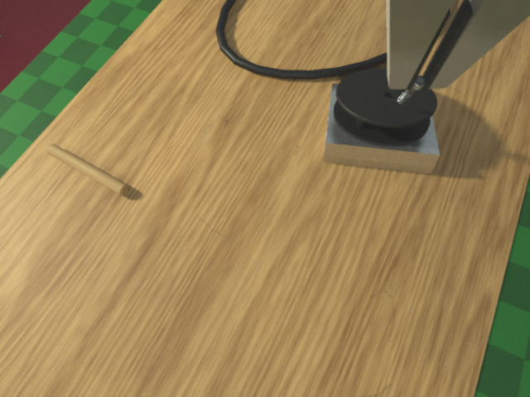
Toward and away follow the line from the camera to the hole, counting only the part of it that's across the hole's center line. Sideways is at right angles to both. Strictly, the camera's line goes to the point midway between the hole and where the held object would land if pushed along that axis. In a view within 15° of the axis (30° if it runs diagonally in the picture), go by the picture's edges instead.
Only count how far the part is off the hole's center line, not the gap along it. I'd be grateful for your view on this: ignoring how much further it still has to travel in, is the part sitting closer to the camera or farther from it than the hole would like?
closer
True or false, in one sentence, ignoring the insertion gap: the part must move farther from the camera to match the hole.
True, it must move farther from the camera.
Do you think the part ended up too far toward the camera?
Yes
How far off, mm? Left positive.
-5 mm
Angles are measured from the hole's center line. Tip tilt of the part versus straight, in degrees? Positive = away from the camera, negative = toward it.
+28°
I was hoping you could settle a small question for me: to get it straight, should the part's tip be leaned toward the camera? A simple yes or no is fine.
Yes
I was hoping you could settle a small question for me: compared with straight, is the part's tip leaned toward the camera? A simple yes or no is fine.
No
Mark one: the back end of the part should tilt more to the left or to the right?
left
